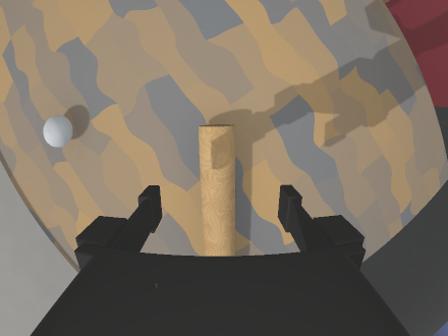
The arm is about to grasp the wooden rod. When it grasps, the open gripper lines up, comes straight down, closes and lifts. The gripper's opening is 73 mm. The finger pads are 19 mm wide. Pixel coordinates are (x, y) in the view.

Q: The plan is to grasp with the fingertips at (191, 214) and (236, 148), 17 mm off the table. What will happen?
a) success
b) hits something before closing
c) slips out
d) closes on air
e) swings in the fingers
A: b
